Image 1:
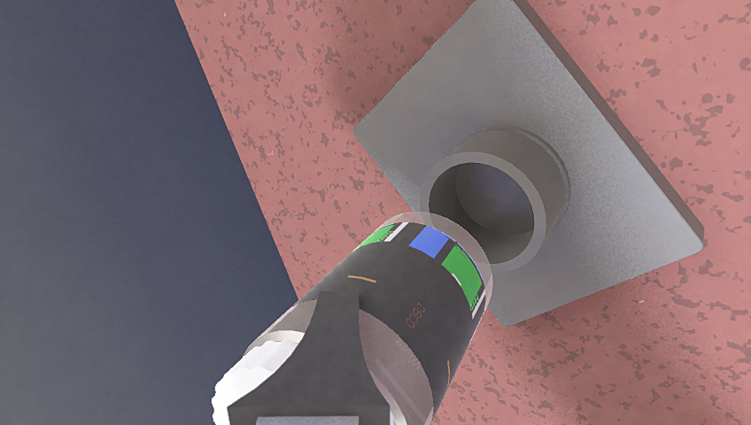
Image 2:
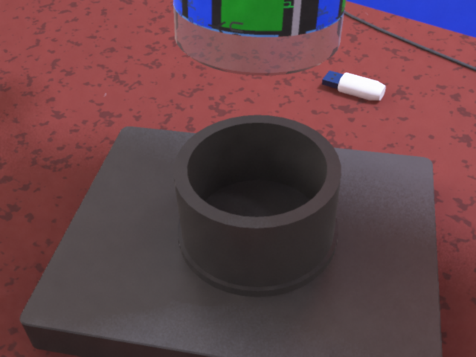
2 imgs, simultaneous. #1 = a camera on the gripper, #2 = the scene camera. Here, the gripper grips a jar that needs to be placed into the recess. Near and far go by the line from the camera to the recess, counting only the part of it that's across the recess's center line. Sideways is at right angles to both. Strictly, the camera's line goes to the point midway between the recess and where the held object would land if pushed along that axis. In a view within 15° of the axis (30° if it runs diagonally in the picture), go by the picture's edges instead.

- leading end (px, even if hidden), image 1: (428, 270)
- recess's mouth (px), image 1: (478, 215)
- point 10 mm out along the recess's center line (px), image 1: (471, 222)
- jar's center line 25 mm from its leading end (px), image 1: (406, 299)
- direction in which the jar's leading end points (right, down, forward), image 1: [0.44, -0.37, 0.82]
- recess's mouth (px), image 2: (256, 165)
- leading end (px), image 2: (256, 41)
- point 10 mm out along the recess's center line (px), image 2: (256, 148)
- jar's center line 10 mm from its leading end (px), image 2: (258, 14)
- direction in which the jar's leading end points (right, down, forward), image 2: [-0.03, 0.80, 0.60]
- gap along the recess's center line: 60.2 mm
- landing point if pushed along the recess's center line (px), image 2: (258, 165)
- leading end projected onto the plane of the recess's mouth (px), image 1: (479, 215)
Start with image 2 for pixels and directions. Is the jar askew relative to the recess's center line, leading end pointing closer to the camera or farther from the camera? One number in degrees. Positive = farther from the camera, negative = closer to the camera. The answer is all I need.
-7
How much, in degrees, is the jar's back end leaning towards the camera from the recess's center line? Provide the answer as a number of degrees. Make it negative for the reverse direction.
-7
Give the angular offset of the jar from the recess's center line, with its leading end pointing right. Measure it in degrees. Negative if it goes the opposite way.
-3
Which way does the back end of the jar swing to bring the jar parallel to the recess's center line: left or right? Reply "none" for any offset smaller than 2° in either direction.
left
